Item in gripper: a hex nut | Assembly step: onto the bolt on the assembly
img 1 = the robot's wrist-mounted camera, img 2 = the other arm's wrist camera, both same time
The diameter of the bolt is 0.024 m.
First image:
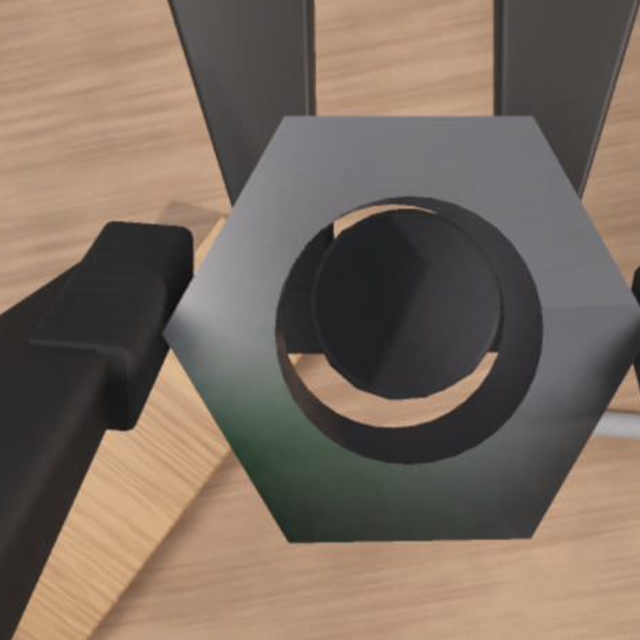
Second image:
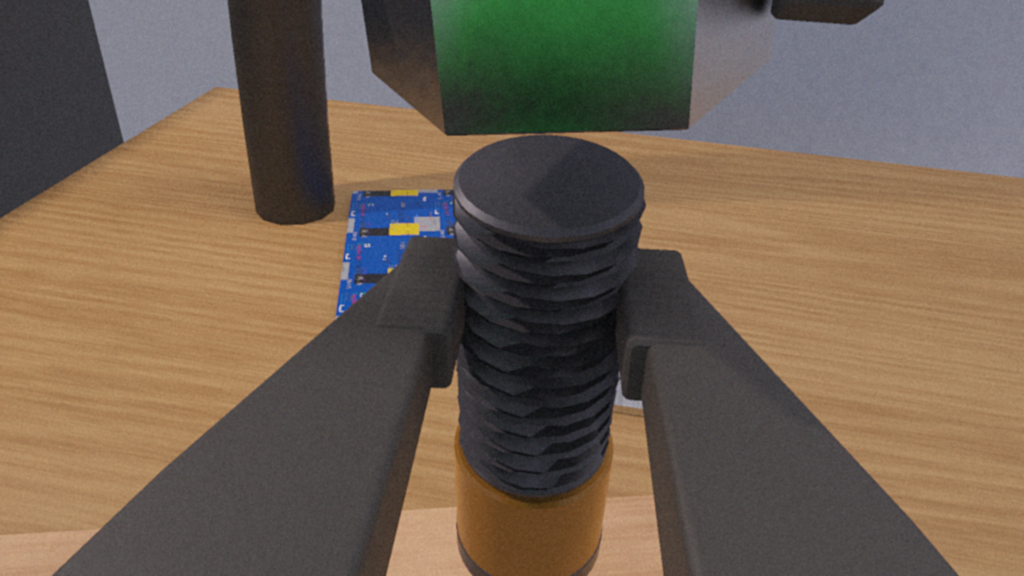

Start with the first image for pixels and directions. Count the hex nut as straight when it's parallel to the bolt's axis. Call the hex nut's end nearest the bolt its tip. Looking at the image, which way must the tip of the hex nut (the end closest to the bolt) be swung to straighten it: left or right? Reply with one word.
right

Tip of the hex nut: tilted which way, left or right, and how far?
5° to the left

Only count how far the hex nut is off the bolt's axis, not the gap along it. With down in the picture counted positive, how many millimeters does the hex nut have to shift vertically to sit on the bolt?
-2 mm

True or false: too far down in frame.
True

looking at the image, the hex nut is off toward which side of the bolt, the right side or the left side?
the left side

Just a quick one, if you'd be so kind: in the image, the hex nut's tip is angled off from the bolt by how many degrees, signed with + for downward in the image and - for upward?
-6°

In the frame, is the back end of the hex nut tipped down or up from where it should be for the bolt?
down

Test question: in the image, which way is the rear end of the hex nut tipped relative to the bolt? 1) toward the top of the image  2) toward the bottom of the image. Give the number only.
2
